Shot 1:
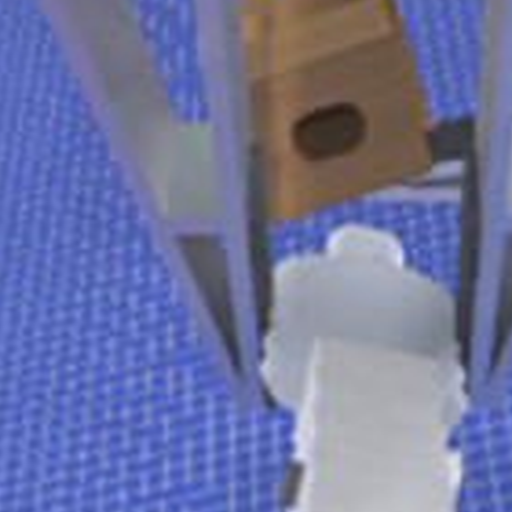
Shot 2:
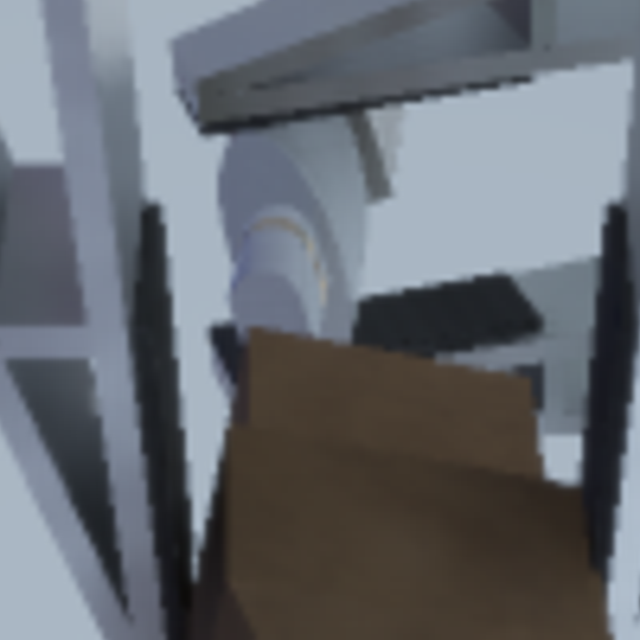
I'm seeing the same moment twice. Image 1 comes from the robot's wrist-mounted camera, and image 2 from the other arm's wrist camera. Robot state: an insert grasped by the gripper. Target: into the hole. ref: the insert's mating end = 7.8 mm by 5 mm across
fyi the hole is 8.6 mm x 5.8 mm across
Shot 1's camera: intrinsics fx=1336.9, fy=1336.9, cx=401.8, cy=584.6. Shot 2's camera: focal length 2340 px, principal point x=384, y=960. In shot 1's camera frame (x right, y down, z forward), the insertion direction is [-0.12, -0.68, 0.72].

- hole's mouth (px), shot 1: x=330, y=134
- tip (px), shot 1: x=364, y=249
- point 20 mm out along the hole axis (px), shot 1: x=346, y=221
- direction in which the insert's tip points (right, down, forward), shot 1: [-0.03, -0.61, 0.79]
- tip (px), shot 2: x=272, y=323
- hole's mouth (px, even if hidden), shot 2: x=353, y=492
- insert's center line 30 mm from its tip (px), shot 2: x=309, y=155
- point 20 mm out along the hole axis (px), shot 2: x=342, y=326
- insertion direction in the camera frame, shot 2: [0.05, 0.70, -0.71]
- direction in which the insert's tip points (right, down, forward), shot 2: [-0.06, 0.64, -0.77]
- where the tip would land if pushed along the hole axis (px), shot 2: x=275, y=470
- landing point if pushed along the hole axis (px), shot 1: x=349, y=172
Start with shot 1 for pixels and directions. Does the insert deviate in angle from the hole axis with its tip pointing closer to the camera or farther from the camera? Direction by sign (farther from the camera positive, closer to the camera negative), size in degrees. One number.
6
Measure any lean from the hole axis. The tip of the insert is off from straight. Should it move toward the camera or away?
toward
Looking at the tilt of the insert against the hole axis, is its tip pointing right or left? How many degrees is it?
right, 5°
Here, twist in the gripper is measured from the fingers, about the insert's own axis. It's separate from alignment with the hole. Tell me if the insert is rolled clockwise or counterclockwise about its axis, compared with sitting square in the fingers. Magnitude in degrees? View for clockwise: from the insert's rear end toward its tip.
clockwise, 13°
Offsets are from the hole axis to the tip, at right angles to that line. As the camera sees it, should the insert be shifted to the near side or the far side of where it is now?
the near side
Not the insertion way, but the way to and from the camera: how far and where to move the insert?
4.9 mm closer to the camera
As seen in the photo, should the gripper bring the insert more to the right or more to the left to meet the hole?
It should bring it more to the left.
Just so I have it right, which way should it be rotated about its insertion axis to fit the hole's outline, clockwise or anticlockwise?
Anticlockwise
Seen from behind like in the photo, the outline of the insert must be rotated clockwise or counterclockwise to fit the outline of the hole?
counterclockwise
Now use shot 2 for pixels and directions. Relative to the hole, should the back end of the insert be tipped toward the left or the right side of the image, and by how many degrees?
Toward the left side, 6 degrees
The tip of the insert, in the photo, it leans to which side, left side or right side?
left
